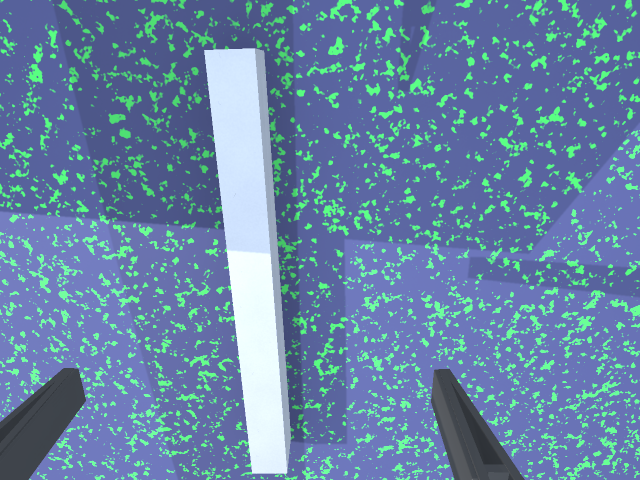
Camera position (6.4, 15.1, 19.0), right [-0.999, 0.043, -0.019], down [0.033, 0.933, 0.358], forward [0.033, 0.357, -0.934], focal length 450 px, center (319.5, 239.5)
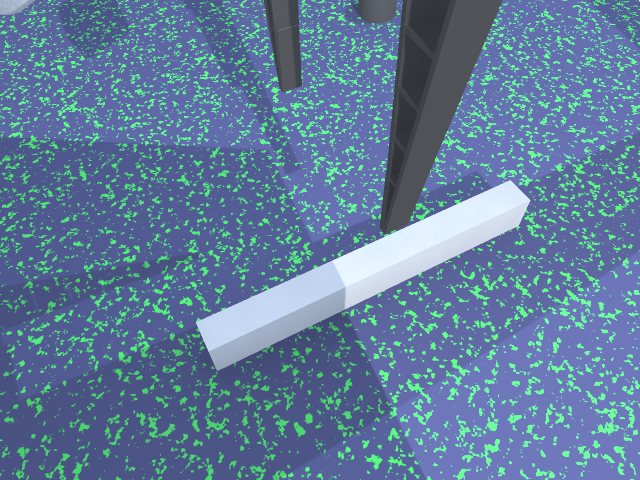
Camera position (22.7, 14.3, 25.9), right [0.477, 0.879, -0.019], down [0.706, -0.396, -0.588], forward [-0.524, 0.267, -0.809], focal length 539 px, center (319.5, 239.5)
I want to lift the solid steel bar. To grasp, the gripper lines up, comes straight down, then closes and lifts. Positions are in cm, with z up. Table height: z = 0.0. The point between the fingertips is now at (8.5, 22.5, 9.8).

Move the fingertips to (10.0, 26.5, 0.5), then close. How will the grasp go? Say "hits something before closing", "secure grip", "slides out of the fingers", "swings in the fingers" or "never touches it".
secure grip

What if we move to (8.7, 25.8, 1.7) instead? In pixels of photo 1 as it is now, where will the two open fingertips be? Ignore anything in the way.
(187, 327) and (384, 327)

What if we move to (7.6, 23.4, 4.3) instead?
(186, 306) and (422, 306)
